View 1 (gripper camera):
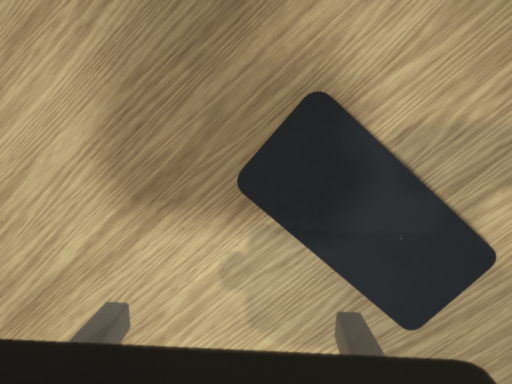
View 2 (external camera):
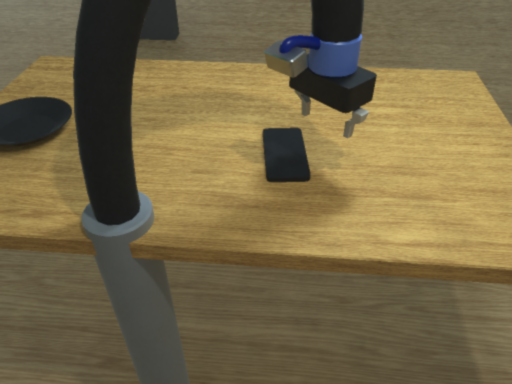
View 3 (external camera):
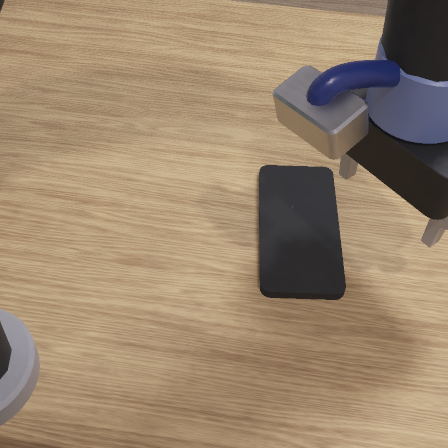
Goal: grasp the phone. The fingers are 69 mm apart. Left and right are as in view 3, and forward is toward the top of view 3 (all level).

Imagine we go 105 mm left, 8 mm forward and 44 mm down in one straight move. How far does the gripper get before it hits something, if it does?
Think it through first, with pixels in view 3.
Path of the gripper's tip: (386, 205) to (233, 235)
Height above the table: 80 mm to 36 mm
Nothing is in the way.
Answer: All the way
